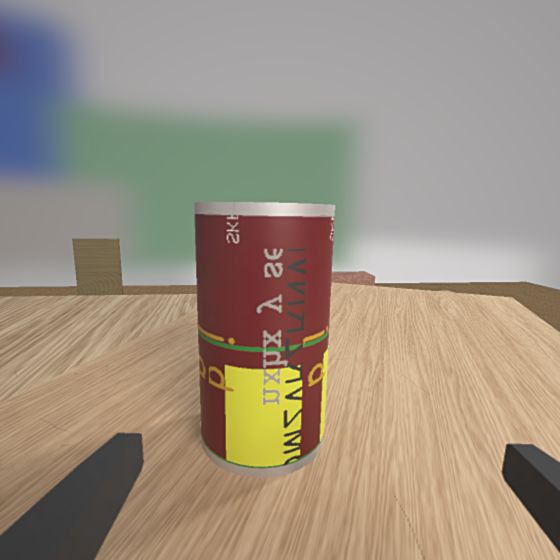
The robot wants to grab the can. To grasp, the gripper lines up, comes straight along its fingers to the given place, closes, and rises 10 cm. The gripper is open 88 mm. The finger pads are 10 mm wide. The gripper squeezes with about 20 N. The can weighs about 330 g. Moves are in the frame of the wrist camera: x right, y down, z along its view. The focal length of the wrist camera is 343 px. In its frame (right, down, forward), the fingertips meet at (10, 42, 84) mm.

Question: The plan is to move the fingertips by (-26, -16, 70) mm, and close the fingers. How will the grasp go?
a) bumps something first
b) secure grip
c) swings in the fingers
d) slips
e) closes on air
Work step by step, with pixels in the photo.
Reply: Open fingertips: (147, 336) and (342, 340)
Their height above the table: 62 mm
Way in: clear.
The fingers overlap it by 11 mm from their tips.
They meet a corner or a slope.
That's too steep for friction to hold.
Answer: d

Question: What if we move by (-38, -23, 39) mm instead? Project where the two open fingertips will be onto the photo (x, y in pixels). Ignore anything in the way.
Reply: (82, 329) and (326, 335)

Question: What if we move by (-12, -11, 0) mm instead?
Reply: (92, 405) and (452, 414)
